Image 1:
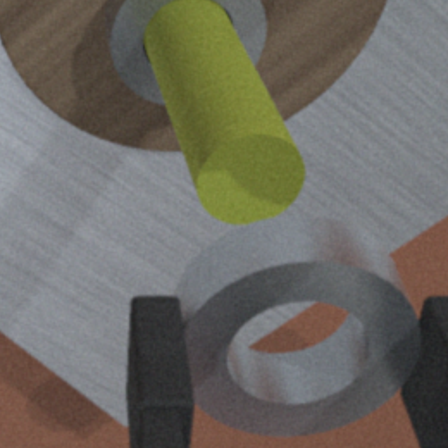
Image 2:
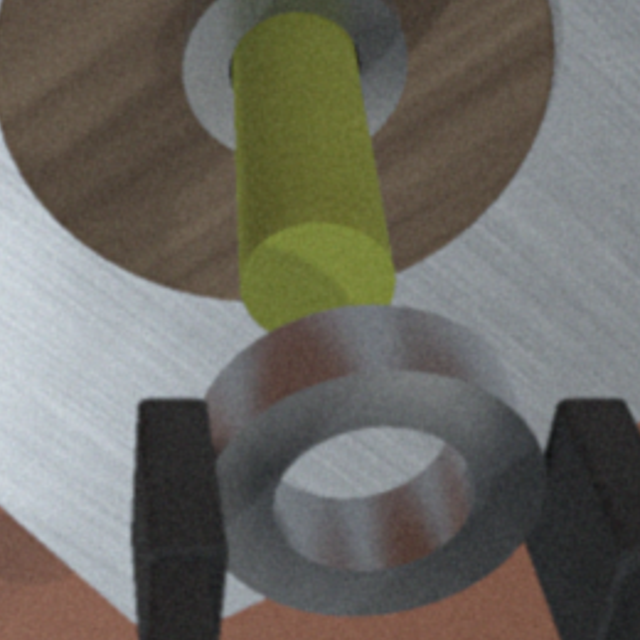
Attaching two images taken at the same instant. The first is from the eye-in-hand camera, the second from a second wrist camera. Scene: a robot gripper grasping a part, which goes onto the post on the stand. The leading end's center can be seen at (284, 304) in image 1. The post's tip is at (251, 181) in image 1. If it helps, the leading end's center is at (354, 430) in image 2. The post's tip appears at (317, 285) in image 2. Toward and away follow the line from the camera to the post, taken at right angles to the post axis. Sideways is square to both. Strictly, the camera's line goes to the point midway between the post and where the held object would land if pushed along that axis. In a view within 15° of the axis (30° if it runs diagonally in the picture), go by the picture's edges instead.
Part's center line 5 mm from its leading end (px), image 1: (291, 330)
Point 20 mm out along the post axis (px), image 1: (286, 261)
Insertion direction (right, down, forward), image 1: [-0.09, -0.54, 0.84]
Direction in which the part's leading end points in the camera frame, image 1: [0.00, -0.55, 0.83]
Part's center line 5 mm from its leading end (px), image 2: (364, 466)
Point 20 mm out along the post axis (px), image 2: (329, 405)
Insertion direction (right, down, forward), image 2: [0.09, -0.55, 0.83]
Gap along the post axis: 26 mm
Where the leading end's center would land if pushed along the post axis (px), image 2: (334, 268)
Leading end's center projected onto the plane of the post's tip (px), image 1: (239, 194)
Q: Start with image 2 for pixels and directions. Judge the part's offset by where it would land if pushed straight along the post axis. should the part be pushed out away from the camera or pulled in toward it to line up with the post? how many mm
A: pushed out away from the camera, 2 mm
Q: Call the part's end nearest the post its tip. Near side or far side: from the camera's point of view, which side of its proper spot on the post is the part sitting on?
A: Near side
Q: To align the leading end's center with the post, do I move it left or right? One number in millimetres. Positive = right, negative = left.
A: -2
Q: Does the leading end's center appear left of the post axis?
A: No
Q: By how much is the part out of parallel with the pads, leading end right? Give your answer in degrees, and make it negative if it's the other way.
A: 0
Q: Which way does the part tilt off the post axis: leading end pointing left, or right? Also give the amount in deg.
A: Left, 5°
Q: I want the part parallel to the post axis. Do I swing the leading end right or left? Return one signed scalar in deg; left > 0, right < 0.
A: -5
